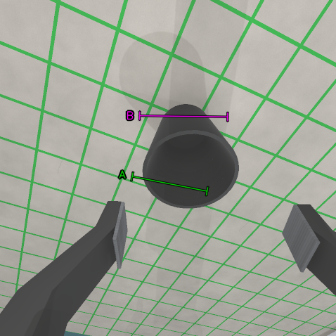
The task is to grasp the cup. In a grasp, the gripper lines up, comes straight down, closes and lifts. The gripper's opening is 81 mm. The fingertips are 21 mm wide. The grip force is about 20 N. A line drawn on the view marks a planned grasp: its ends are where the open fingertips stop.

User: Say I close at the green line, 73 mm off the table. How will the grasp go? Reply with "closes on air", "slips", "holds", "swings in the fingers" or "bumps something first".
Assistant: bumps something first
